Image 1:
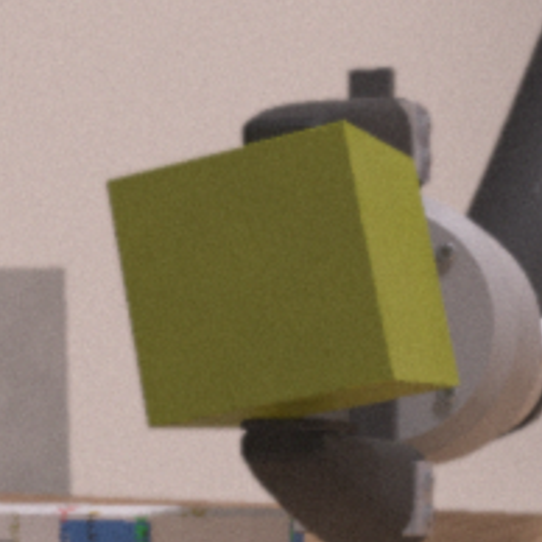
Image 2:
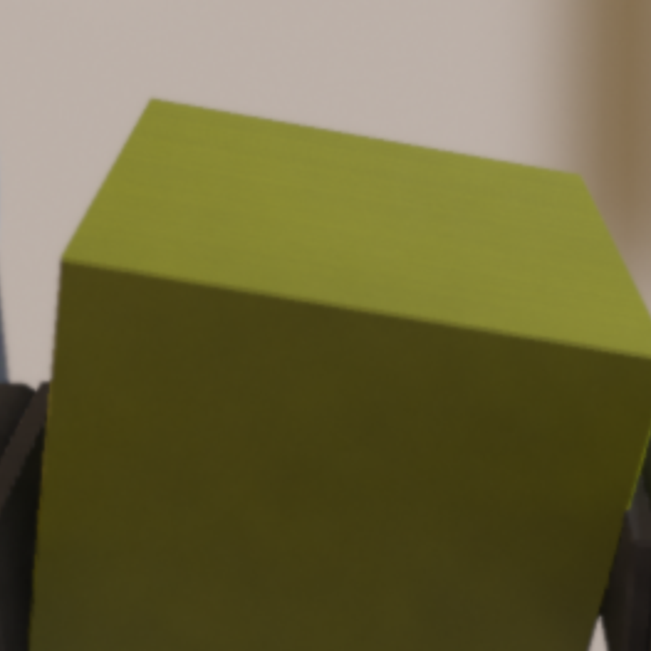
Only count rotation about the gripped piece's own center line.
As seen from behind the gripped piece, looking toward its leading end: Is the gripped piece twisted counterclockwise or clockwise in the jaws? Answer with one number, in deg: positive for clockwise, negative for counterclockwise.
11

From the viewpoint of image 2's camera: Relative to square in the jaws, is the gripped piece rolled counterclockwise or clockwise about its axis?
Clockwise

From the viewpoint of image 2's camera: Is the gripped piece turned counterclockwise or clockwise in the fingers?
Clockwise

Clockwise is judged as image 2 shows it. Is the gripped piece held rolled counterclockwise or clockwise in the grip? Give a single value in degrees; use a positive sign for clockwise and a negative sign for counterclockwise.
11
